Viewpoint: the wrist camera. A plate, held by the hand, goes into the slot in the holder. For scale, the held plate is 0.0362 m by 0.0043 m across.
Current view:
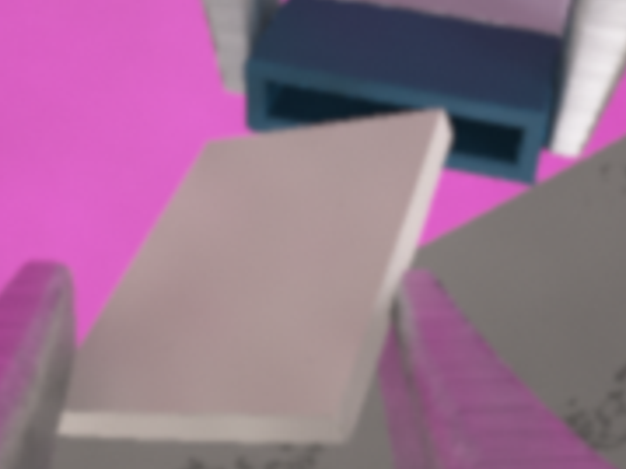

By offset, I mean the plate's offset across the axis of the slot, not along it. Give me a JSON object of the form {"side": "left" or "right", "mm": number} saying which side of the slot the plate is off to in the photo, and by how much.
{"side": "left", "mm": 7.7}
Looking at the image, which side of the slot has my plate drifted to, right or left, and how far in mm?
Left, 7.7 mm
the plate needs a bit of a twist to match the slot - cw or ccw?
cw
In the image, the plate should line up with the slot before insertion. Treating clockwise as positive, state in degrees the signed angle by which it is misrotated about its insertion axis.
-21°
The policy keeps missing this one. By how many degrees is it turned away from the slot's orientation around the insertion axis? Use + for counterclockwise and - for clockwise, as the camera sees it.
21°
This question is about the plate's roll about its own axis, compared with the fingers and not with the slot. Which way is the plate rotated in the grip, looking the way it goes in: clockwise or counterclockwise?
counterclockwise
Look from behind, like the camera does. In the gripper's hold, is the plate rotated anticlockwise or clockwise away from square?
It's rotated anticlockwise by 23 degrees.
